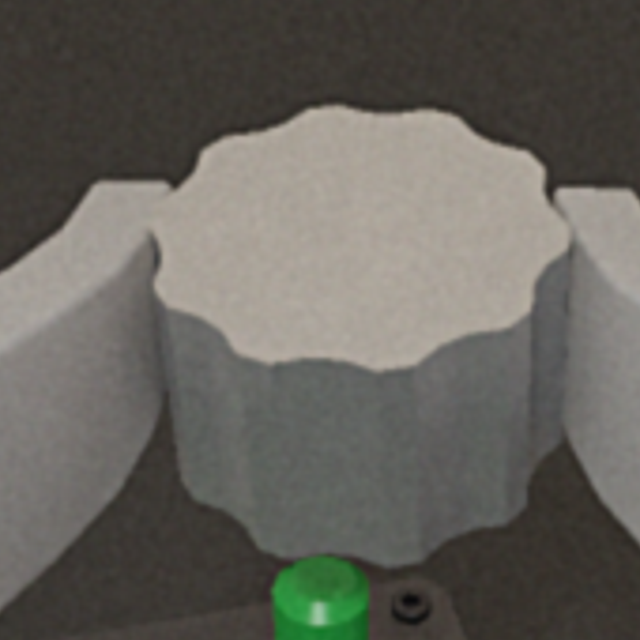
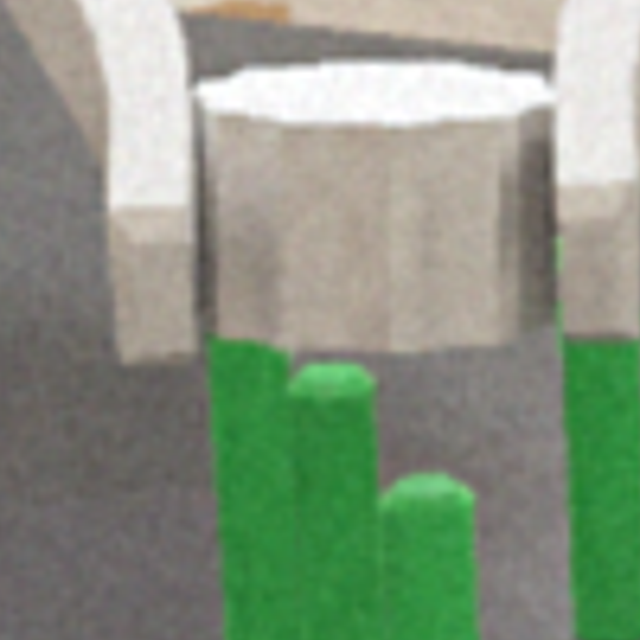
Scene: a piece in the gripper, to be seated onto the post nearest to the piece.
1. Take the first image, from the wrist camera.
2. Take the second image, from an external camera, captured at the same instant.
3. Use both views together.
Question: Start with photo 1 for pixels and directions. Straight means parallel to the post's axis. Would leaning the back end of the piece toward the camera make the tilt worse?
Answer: Yes

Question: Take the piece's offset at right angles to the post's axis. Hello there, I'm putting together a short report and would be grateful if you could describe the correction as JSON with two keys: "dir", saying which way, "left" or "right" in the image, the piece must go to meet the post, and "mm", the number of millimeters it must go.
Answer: {"dir": "left", "mm": 4}

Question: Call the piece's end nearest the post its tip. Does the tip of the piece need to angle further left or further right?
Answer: Further left

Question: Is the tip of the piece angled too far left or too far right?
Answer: Too far right

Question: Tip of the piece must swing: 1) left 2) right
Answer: 1

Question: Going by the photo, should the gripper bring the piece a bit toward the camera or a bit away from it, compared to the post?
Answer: A bit toward the camera, 2 mm.

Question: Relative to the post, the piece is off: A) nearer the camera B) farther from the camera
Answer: B
